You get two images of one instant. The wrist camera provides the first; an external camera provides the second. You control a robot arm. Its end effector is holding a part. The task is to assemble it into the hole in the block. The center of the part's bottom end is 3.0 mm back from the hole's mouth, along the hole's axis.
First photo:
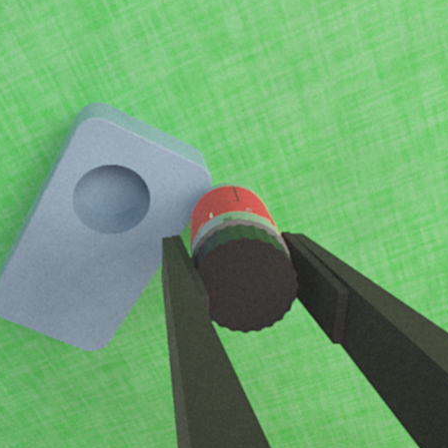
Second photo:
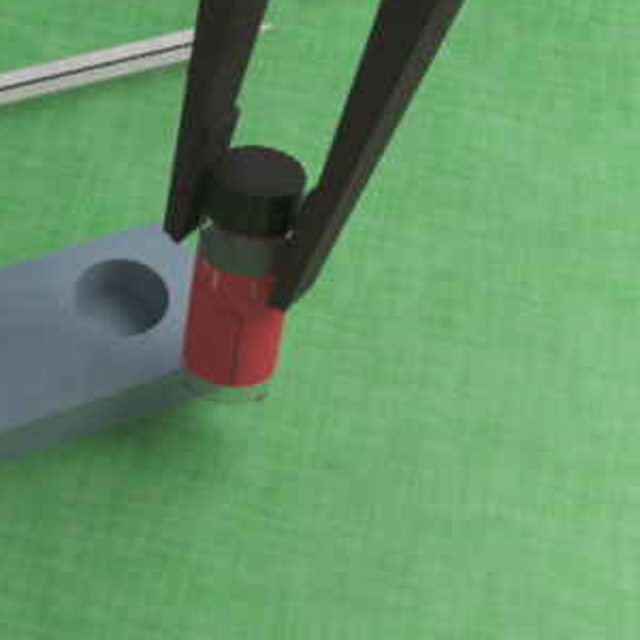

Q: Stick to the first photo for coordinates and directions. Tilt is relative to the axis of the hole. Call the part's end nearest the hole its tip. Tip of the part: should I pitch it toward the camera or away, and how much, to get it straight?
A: Toward, 16°
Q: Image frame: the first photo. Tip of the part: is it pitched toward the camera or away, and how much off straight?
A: Away, 16°
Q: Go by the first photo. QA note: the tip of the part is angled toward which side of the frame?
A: Right
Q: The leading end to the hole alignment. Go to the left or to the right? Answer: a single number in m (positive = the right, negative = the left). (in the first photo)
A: -0.0369
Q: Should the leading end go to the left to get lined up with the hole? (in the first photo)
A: yes
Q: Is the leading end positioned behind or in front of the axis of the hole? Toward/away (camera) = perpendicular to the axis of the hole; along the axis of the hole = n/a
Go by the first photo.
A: behind
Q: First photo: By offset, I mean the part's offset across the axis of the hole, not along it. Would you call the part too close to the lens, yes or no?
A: No
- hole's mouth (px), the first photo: (111, 200)
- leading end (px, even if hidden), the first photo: (227, 217)
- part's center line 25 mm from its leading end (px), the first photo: (232, 237)
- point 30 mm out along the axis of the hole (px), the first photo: (112, 246)
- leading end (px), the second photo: (225, 381)
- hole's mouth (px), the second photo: (121, 297)
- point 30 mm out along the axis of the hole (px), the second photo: (126, 226)
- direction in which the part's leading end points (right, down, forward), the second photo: [-0.09, 0.82, 0.56]
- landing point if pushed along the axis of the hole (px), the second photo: (224, 387)
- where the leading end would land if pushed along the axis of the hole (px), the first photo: (226, 212)
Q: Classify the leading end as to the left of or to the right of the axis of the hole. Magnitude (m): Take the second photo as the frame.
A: 0.0299 m right
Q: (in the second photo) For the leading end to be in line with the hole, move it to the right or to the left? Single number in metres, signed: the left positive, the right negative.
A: 0.0299
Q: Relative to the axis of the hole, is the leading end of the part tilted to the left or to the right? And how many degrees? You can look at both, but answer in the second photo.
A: 1° left
